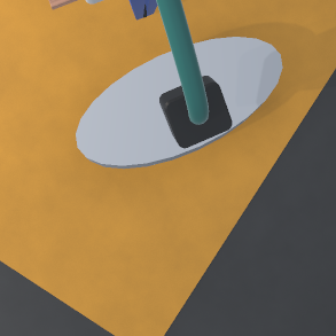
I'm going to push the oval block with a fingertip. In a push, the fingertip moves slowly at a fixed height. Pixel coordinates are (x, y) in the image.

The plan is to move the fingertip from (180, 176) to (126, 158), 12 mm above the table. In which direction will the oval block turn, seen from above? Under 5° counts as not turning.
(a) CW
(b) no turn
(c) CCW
a
